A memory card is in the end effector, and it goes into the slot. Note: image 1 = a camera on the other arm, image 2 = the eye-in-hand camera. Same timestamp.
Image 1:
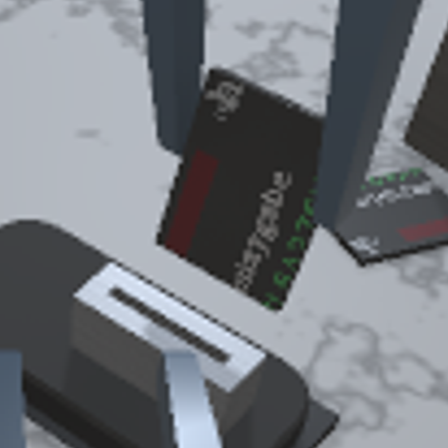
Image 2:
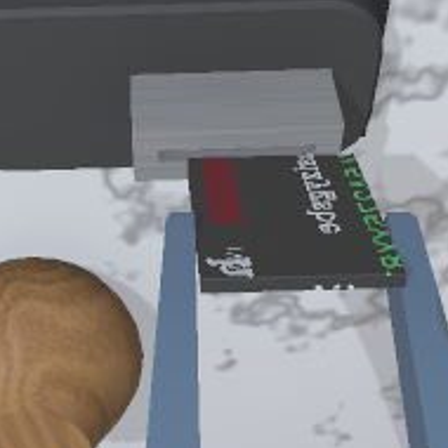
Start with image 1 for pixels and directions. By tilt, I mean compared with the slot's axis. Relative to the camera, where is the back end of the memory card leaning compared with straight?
Away from the camera
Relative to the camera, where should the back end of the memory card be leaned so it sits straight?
Toward the camera
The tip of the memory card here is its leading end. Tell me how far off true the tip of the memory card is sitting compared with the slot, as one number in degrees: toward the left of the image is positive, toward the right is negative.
8°
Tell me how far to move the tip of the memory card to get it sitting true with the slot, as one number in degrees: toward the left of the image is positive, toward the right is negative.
-8°
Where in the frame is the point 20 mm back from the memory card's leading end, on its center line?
[255, 169]
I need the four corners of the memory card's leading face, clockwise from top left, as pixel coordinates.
[153, 243], [161, 239], [282, 309], [275, 314]
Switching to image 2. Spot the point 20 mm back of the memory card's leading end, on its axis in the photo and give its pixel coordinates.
[289, 231]
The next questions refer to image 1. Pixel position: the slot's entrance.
[167, 324]
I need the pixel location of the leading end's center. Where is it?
[216, 275]
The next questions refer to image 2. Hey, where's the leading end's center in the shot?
[269, 161]
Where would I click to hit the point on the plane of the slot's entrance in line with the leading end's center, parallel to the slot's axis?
[263, 120]
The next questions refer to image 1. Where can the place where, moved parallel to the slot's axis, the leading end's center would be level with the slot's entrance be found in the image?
[209, 312]
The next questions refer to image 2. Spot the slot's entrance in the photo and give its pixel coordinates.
[236, 153]
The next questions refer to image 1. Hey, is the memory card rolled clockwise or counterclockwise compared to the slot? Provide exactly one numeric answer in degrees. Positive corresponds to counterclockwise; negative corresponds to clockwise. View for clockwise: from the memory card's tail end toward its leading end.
-1
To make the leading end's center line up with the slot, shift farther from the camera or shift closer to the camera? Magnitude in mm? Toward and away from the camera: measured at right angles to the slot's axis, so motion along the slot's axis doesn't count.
4 mm closer
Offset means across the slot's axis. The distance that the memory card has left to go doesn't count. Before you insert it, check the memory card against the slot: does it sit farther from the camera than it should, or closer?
Farther
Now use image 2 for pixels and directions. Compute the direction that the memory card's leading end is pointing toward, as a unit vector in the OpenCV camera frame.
[-0.03, -0.51, 0.86]
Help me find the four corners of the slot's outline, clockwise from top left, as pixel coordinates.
[158, 150], [315, 145], [314, 157], [158, 162]
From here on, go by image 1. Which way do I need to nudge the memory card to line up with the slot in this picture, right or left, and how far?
Left, 6 mm
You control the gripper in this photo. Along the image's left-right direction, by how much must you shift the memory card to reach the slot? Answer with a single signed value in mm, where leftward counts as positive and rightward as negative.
+6 mm
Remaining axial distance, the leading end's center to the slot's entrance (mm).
9 mm
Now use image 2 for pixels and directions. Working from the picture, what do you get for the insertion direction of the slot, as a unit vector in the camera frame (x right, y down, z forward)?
[-0.04, -0.73, 0.68]
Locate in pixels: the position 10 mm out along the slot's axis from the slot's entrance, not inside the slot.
[242, 199]
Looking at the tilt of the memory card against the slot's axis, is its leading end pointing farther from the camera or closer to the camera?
Farther
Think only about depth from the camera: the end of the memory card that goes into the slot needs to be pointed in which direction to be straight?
Toward the camera
